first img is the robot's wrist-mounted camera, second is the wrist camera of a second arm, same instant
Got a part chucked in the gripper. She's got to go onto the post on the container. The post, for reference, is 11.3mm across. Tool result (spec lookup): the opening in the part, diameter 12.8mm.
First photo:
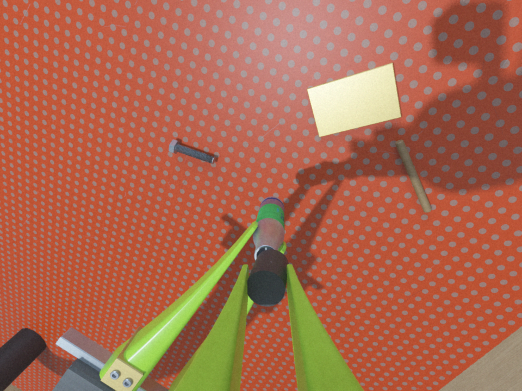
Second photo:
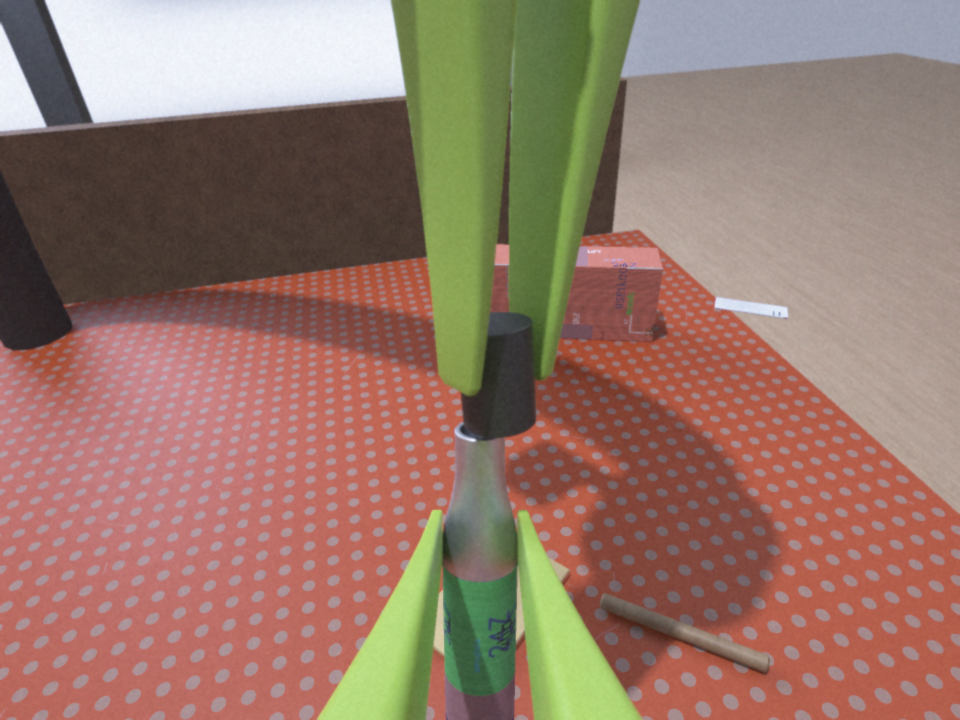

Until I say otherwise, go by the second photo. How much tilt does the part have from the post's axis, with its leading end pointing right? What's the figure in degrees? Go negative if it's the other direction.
4
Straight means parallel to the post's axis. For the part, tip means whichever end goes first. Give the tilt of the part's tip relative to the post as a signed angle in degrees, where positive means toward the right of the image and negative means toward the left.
+4°
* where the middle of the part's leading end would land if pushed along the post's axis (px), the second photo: (499, 430)
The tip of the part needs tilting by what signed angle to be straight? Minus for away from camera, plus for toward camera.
+3°
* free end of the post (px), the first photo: (265, 256)
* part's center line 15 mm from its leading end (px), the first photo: (267, 279)
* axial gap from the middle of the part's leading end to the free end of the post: 2 mm
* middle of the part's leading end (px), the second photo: (499, 421)
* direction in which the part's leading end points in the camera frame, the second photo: [0.07, 0.93, 0.35]
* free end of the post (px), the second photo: (479, 429)
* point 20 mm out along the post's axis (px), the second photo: (479, 343)
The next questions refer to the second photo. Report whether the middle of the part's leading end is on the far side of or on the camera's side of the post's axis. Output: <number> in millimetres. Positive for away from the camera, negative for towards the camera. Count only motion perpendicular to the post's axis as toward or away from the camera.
-1
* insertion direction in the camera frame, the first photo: [0.07, -0.23, 0.97]
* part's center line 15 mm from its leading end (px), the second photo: (495, 357)
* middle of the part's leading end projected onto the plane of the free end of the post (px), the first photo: (272, 262)
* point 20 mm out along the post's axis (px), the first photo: (263, 275)
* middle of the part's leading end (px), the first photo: (271, 264)
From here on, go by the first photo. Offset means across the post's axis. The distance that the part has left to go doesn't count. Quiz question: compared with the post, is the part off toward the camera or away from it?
Away from it
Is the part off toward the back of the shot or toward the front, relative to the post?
Toward the back
